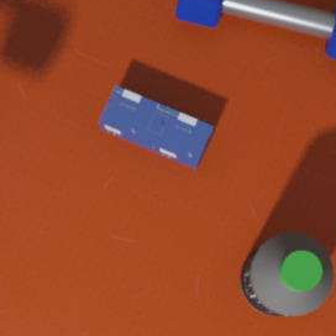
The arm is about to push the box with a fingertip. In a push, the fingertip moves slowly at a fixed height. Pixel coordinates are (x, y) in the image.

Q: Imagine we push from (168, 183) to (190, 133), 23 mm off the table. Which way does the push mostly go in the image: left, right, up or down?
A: up

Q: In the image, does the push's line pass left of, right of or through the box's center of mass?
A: Right of it

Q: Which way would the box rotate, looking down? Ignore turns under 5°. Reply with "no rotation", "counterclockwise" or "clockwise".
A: counterclockwise
